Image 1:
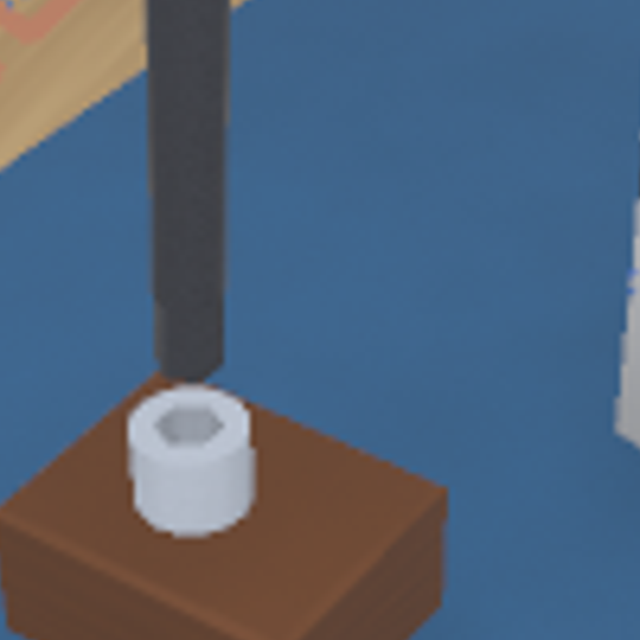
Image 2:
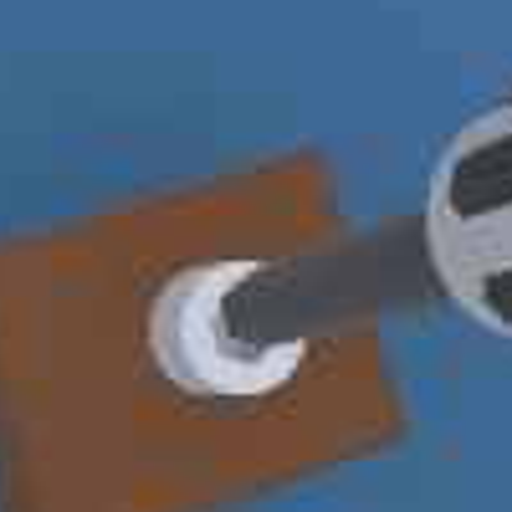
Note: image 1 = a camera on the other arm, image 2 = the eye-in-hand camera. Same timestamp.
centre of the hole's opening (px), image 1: (188, 425)
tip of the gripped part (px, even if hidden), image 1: (188, 362)
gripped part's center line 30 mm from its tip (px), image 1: (187, 120)
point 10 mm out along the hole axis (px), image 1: (183, 346)
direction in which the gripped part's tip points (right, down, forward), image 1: [0.02, 0.52, 0.86]
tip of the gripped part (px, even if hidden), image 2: (256, 310)
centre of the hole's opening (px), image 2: (244, 327)
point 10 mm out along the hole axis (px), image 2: (284, 324)
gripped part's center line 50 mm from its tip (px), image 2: (405, 263)
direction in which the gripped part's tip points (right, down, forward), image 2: [-0.28, 0.16, 0.95]
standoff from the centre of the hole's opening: 10.3 mm
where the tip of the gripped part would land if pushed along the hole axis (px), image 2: (217, 313)
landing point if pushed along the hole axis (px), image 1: (194, 444)
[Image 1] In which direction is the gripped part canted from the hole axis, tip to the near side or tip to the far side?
far side
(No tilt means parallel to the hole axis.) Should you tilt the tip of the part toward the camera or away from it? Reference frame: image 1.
toward
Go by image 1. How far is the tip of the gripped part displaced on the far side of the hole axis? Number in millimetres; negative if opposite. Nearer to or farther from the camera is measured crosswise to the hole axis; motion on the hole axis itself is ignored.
-2.9
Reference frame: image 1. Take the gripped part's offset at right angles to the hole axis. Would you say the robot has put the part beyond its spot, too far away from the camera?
No
